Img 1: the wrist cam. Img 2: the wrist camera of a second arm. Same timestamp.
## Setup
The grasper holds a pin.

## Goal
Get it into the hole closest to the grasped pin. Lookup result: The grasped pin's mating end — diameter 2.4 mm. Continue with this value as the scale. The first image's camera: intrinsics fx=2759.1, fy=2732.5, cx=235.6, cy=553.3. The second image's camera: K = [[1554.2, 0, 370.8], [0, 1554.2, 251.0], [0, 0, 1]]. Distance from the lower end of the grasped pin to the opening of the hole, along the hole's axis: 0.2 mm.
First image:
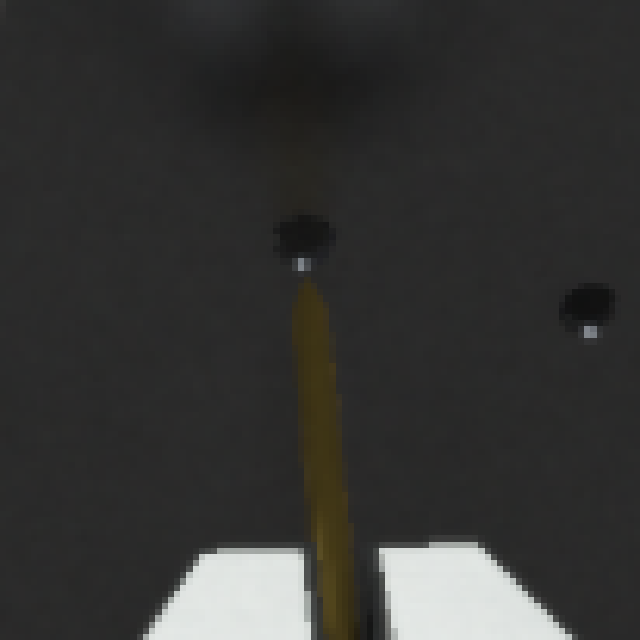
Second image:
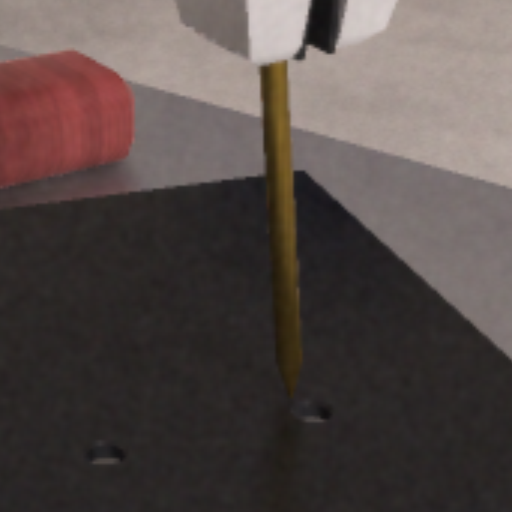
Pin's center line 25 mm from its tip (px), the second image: (276, 131)
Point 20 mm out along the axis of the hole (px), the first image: (317, 404)
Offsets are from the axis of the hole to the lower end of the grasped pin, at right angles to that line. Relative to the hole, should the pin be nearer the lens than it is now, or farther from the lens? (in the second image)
Nearer
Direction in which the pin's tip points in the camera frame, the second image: [0.03, 0.93, 0.36]
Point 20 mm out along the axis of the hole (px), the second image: (321, 205)
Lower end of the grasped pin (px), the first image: (306, 280)
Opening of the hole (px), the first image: (303, 240)
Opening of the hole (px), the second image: (312, 410)
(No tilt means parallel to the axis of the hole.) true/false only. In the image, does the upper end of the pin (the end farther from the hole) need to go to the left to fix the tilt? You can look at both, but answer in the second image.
false
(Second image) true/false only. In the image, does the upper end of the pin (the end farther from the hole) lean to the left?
true
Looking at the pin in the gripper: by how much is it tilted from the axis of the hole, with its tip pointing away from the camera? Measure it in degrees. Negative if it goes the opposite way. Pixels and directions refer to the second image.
-4
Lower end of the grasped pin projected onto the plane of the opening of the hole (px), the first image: (306, 279)
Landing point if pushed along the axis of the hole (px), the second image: (290, 398)
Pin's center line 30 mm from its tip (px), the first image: (334, 592)
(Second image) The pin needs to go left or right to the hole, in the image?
Right
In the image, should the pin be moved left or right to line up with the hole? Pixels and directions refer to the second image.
Right
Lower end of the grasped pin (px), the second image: (291, 397)
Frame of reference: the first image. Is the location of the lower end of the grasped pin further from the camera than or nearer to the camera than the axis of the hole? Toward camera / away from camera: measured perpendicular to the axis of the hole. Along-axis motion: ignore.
Further
